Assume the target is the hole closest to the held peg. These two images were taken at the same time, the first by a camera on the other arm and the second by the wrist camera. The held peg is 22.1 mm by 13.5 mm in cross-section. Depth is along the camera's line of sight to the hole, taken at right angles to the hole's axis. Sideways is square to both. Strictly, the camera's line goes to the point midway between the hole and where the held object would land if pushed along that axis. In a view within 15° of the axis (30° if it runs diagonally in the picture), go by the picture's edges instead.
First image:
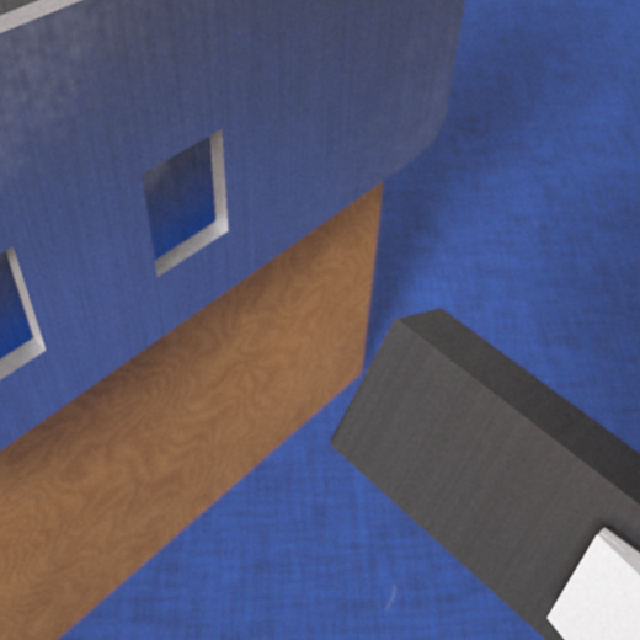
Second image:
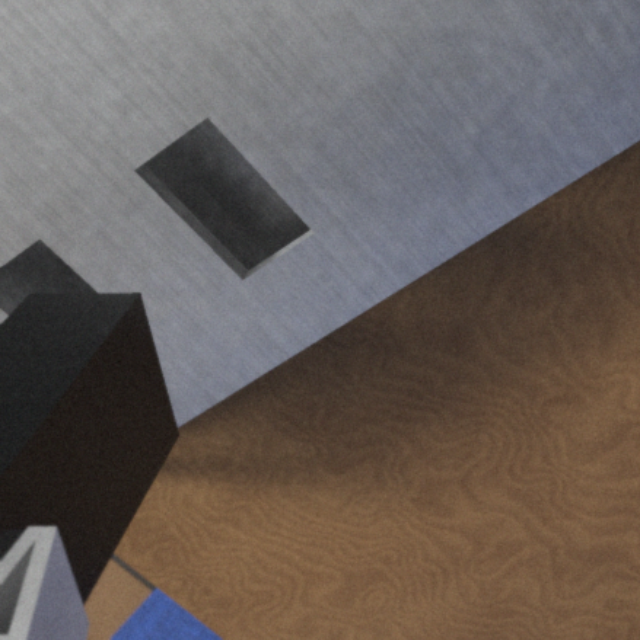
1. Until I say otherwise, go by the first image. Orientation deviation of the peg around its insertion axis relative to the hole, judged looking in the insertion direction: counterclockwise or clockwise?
clockwise
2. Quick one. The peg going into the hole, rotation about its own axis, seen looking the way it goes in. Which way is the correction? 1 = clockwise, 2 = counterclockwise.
2
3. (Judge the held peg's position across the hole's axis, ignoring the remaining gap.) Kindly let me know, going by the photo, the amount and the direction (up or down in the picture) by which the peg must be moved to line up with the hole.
Up, 1.1 mm
